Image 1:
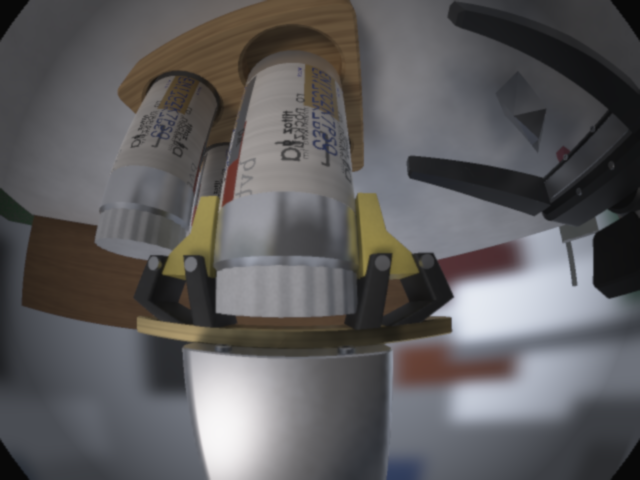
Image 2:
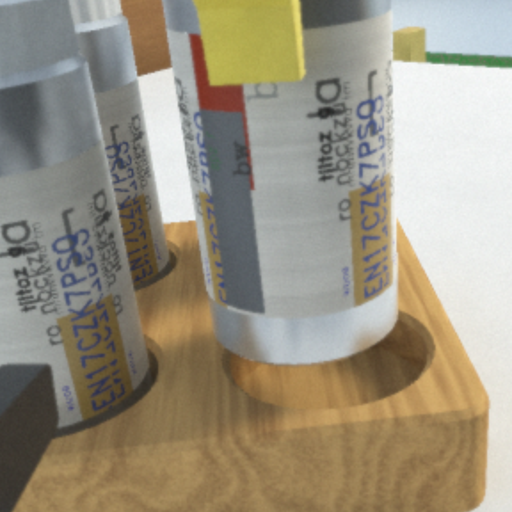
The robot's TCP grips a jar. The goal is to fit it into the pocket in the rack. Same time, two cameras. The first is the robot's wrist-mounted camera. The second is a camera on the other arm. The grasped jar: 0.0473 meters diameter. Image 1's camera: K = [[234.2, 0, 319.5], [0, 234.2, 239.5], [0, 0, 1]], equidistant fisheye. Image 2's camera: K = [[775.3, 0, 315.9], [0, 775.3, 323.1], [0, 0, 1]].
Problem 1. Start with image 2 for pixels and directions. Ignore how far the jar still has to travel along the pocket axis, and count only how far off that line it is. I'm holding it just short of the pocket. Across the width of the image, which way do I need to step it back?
To the right.
